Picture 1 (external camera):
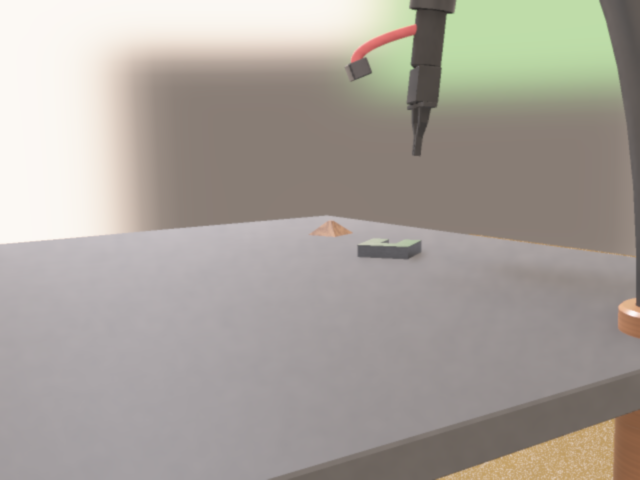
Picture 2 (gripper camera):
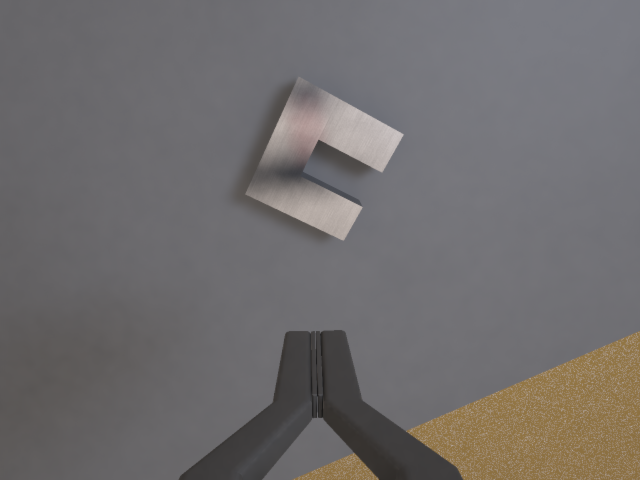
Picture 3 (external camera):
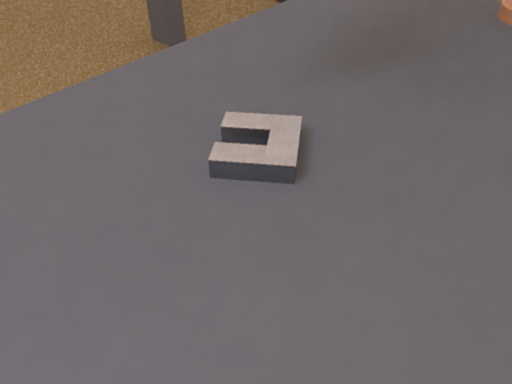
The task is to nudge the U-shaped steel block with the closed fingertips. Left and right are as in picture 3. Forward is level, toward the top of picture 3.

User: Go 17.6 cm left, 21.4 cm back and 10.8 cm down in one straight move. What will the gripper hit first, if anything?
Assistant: Nothing
